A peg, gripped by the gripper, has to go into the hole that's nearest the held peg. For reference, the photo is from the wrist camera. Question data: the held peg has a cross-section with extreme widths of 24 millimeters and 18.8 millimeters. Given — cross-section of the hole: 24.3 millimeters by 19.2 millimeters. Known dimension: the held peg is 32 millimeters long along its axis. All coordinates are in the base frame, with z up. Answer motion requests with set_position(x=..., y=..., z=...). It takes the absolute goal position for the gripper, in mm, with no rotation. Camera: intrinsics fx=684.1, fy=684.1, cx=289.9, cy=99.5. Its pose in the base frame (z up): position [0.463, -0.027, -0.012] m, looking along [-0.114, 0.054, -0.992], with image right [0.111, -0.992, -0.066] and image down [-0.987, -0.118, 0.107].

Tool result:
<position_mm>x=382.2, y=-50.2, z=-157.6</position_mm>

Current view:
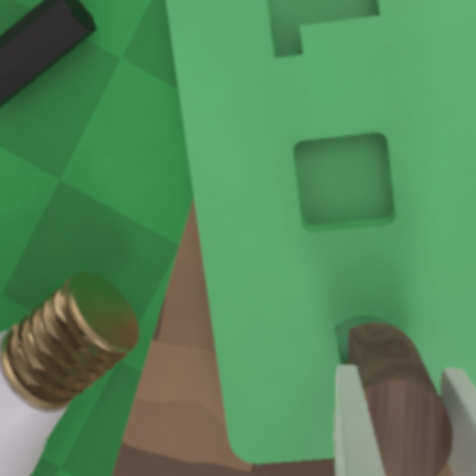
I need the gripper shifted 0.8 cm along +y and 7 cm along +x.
set_position(x=452.2, y=-42.2, z=-157.6)
